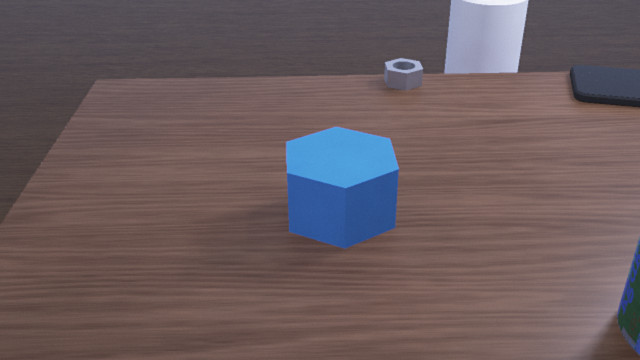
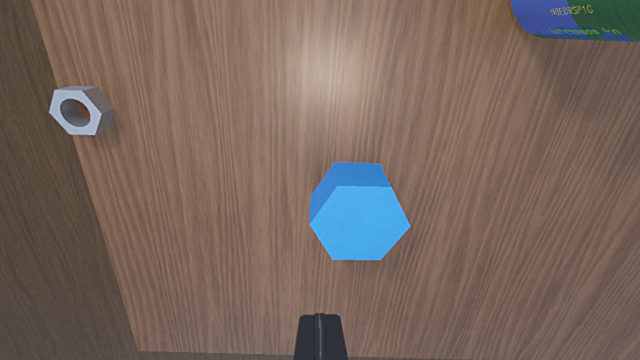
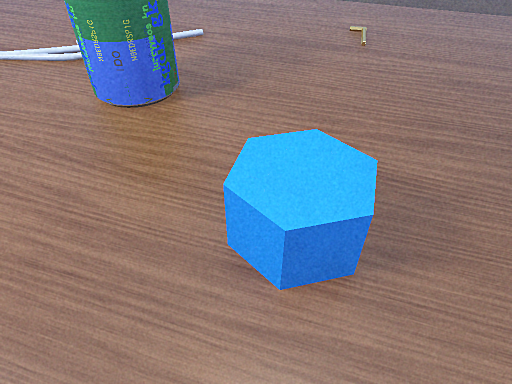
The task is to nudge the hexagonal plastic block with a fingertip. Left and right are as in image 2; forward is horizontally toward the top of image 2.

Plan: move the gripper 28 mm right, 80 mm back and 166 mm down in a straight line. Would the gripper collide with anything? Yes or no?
Yes
